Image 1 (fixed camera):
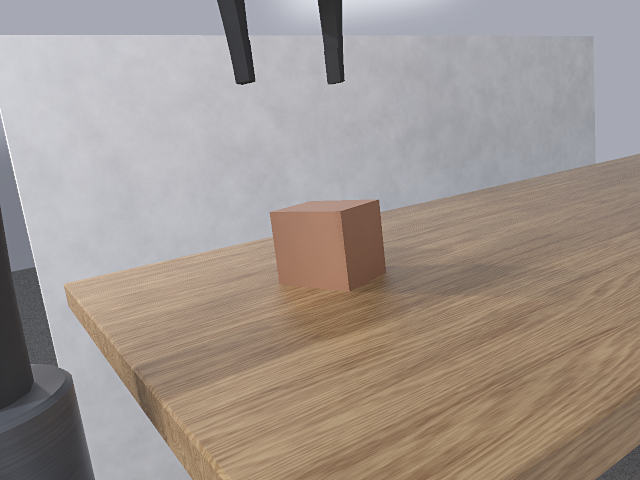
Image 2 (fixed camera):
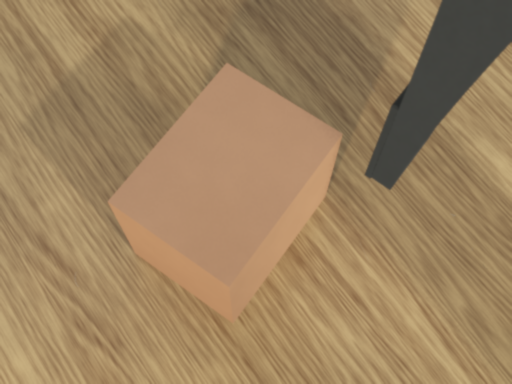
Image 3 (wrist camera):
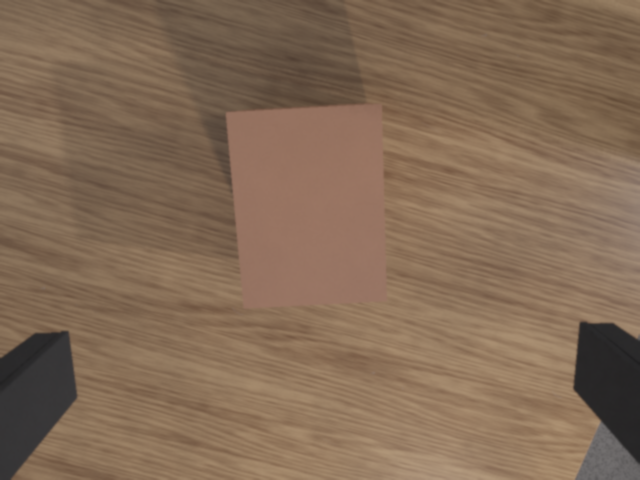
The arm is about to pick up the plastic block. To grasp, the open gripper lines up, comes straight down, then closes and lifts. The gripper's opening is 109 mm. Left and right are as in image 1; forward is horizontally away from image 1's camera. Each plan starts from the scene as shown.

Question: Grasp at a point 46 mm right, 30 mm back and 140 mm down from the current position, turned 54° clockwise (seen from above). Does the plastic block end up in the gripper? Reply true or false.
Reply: false

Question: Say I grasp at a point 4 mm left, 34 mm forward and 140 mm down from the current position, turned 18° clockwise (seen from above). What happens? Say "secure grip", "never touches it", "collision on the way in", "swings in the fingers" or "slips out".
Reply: slips out

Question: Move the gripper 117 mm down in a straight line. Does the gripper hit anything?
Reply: No.

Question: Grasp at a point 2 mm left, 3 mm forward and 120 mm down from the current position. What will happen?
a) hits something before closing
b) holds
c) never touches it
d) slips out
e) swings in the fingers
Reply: b

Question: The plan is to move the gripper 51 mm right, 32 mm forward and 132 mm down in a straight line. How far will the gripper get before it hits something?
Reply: About 120 mm

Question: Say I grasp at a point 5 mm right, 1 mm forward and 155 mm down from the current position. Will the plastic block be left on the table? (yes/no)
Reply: no

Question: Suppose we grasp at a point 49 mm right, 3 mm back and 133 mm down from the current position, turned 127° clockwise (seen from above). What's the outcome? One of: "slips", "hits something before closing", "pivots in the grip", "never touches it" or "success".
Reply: slips

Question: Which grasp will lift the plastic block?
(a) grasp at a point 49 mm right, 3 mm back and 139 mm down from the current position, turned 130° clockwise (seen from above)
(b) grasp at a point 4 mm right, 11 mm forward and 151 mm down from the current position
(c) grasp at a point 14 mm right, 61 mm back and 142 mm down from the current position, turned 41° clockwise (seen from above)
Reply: (b)

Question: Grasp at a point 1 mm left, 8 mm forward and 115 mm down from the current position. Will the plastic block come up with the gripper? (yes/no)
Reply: yes

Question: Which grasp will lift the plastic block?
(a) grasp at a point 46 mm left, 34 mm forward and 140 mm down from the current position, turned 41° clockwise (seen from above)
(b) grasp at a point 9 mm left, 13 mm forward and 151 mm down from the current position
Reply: (b)
